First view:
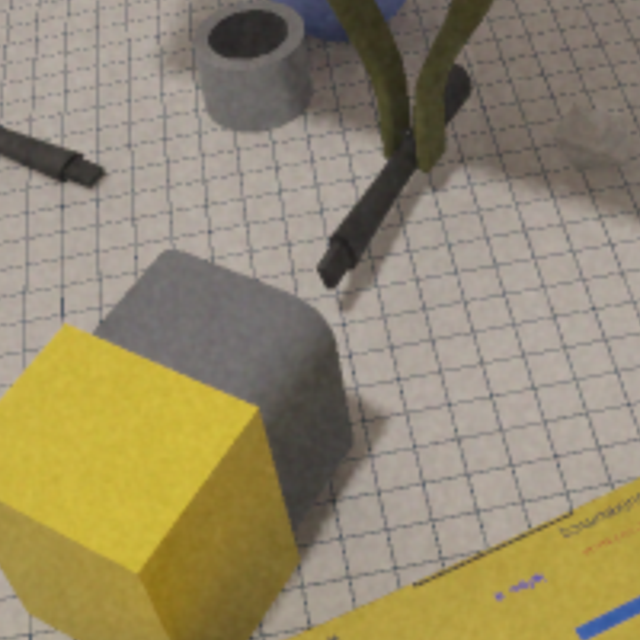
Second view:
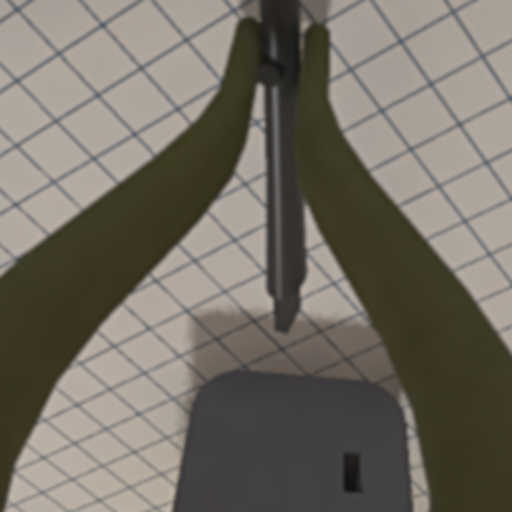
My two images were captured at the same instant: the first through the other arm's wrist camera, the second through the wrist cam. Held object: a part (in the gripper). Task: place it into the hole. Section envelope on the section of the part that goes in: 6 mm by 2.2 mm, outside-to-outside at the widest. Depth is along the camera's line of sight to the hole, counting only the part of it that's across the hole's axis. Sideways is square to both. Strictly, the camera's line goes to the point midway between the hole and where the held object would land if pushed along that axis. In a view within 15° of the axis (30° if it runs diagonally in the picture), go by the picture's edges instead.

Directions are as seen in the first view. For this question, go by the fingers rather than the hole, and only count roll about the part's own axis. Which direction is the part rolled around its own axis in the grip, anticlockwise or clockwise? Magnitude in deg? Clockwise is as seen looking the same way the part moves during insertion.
18.3° clockwise
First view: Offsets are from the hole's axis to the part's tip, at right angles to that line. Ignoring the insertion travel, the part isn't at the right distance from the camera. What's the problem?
It's too far from the camera.
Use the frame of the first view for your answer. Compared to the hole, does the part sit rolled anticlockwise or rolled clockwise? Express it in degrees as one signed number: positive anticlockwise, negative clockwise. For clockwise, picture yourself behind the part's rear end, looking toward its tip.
-18.1
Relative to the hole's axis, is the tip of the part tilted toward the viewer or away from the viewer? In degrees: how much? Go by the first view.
5.6° toward
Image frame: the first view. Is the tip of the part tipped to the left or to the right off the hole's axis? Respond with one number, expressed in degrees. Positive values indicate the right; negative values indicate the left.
3.1
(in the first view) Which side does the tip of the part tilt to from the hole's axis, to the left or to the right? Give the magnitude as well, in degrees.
3.1° right
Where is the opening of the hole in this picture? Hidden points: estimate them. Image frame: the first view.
x=302, y=387
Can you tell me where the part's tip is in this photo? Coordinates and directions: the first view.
x=325, y=278
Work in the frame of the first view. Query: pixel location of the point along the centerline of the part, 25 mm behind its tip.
x=376, y=203
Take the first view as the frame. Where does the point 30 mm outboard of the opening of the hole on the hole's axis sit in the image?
x=381, y=280
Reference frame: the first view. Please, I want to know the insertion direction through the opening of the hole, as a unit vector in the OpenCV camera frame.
[-0.41, 0.66, -0.63]
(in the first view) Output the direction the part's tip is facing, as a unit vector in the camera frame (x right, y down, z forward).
[-0.32, 0.64, -0.70]
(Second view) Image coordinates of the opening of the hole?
x=352, y=472
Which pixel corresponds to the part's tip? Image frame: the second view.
x=288, y=319
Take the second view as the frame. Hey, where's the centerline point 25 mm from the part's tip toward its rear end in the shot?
x=284, y=187
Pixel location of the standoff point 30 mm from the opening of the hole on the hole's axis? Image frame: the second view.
x=375, y=350
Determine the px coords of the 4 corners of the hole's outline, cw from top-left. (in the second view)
x=343, y=452, x=361, y=453, x=362, y=492, x=343, y=491
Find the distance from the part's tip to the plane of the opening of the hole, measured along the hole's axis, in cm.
2.92
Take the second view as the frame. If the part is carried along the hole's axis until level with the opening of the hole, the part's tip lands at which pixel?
x=275, y=437
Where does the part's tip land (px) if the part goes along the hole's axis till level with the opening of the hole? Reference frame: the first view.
x=247, y=379
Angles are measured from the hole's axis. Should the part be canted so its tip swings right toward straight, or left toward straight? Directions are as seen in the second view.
Left
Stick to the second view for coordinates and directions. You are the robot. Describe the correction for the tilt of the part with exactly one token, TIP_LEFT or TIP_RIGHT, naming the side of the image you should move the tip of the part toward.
TIP_LEFT
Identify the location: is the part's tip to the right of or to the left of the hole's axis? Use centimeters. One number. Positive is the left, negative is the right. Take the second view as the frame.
1.39
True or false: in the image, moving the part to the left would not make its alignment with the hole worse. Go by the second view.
False
